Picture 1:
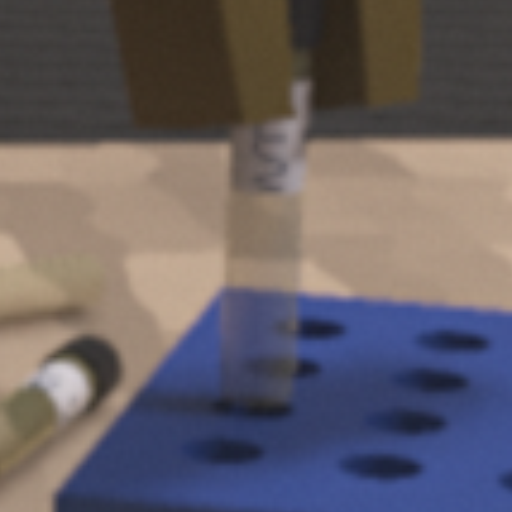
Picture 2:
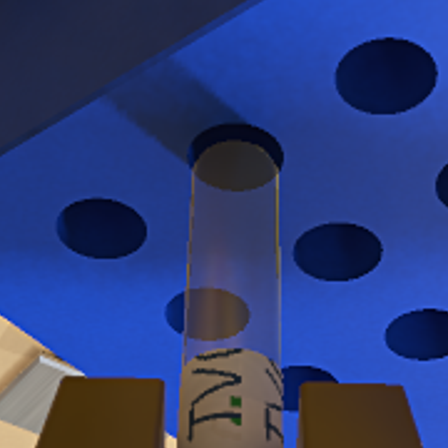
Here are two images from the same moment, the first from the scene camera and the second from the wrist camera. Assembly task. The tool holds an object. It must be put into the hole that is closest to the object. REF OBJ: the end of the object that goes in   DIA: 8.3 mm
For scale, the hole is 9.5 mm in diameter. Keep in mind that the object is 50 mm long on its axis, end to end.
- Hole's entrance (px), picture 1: (253, 407)
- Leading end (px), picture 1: (254, 397)
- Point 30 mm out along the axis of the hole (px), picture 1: (266, 148)
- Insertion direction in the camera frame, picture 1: [-0.01, 0.92, 0.38]
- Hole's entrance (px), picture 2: (235, 157)
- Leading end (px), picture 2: (235, 168)
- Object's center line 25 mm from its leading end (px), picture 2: (231, 384)
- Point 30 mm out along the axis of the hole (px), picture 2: (227, 423)
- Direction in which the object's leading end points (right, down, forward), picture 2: [0.00, -0.66, 0.75]
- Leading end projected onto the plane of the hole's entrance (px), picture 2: (235, 159)
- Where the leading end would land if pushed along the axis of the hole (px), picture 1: (254, 408)
